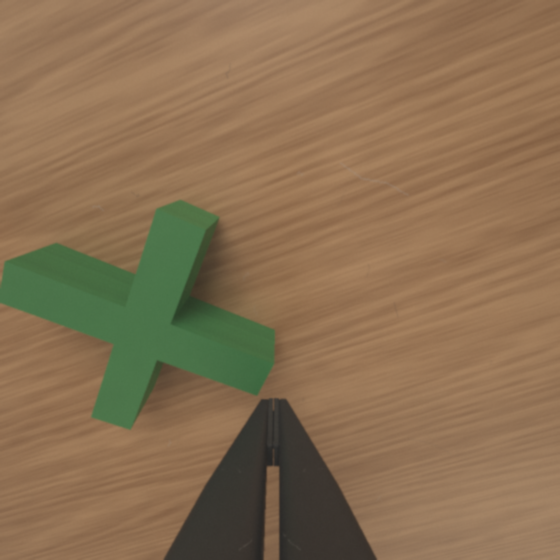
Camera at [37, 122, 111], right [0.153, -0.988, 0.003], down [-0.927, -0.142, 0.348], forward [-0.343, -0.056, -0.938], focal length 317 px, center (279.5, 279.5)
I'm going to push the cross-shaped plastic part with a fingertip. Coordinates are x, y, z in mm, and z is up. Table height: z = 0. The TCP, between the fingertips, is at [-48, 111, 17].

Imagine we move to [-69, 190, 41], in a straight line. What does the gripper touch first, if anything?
Nothing
